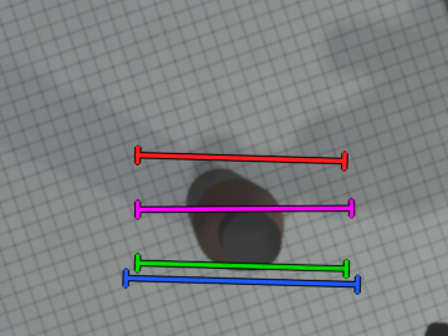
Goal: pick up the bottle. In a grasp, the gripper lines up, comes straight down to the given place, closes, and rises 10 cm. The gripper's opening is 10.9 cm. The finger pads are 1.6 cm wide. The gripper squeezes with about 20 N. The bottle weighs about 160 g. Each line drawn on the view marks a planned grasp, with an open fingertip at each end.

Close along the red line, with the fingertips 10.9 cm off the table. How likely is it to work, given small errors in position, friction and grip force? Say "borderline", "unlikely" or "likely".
unlikely
